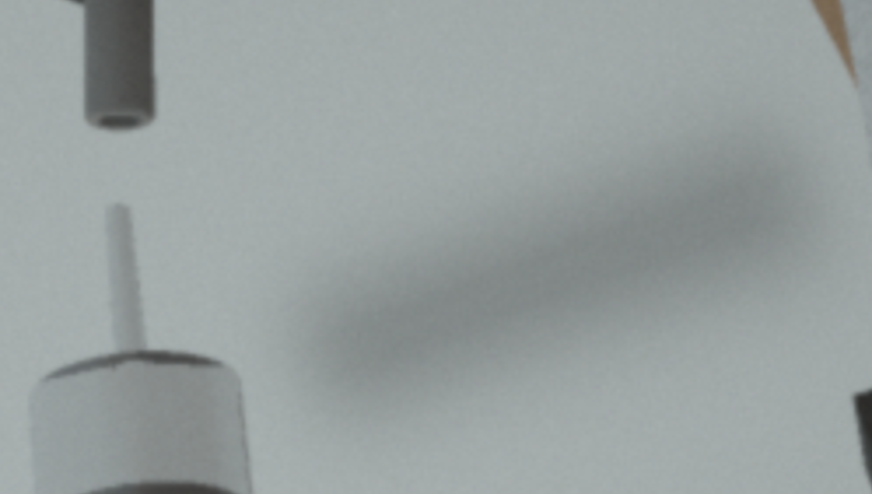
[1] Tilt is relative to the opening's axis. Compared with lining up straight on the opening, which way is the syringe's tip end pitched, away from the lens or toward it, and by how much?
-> Away from the lens, 14°
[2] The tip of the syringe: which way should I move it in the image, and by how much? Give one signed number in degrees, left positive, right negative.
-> -4°
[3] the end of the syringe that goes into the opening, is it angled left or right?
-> left
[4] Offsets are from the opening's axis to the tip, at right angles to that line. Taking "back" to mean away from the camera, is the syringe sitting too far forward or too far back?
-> too far back
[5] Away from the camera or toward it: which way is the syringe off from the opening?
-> away
